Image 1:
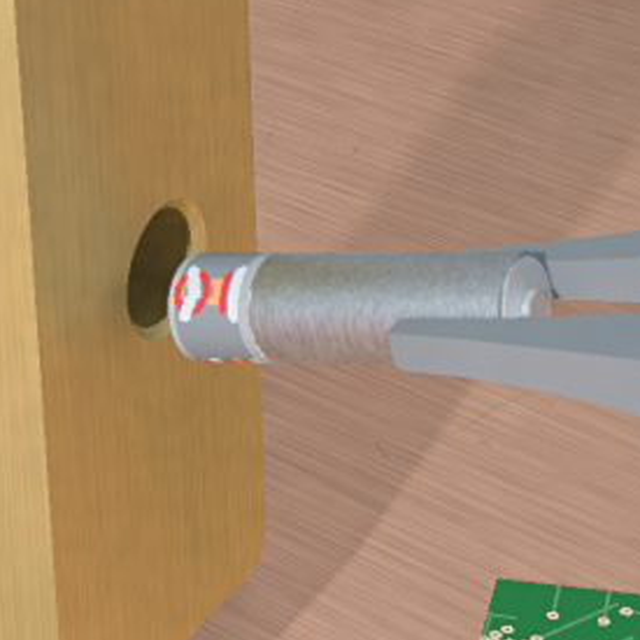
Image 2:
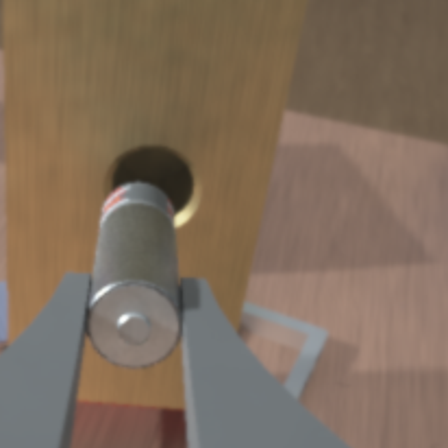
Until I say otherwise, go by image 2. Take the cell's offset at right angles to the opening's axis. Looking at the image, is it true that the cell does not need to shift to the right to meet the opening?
No

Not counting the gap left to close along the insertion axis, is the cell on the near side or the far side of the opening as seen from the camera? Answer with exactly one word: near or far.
far

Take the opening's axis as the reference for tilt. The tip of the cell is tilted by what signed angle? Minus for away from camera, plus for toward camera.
-14°

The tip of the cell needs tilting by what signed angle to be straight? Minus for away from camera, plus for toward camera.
+14°
